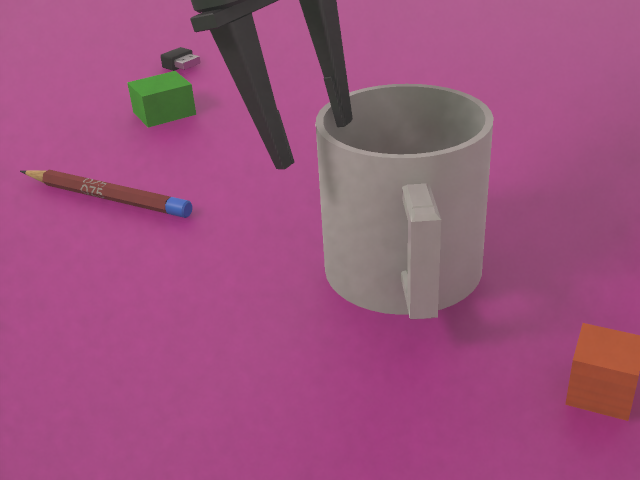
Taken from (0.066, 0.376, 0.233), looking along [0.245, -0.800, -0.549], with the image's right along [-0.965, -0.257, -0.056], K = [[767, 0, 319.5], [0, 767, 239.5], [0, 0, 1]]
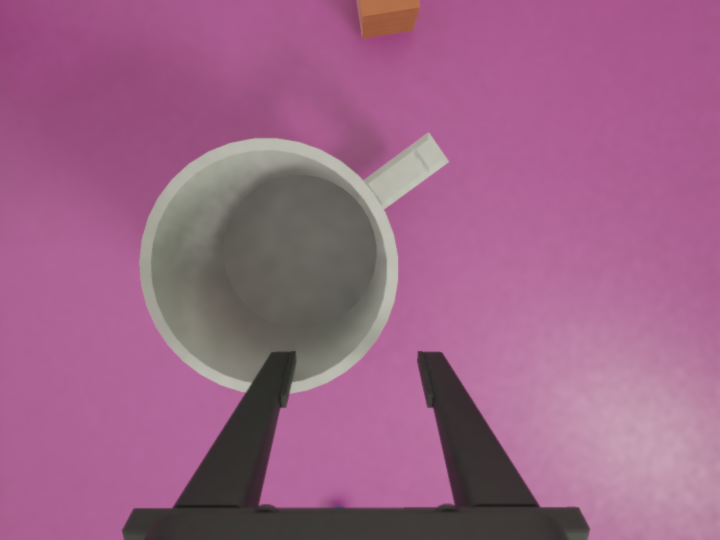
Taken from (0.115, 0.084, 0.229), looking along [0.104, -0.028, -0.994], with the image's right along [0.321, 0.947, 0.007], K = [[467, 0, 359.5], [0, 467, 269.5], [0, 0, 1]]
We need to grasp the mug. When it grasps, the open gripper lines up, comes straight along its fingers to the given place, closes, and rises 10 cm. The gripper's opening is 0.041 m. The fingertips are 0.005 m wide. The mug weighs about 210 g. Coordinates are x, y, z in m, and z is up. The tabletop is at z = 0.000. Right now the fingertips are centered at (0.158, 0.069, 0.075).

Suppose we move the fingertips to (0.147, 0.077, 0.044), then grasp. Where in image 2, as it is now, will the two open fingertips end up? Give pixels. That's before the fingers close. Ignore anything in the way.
(316, 300) and (417, 300)

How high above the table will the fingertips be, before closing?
0.044 m

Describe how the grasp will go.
It's held firmly, and lifts cleanly.

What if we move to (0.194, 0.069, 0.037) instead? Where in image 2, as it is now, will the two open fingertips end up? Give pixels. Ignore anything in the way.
(335, 406) and (431, 406)

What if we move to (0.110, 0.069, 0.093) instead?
(233, 222) and (374, 222)
